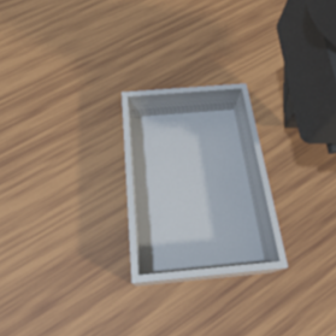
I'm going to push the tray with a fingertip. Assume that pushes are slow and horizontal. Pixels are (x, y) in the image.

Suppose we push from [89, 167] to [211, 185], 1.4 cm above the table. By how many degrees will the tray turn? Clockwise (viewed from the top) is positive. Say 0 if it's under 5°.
0
